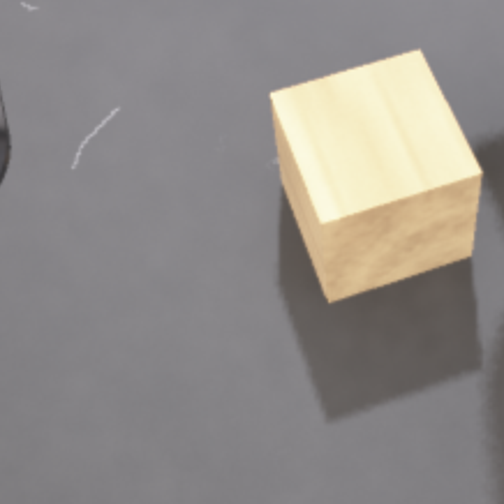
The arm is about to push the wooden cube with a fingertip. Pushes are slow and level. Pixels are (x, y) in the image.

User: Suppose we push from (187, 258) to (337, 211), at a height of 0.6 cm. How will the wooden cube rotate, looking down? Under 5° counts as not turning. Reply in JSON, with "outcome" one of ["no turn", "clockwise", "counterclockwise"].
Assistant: {"outcome": "no turn"}
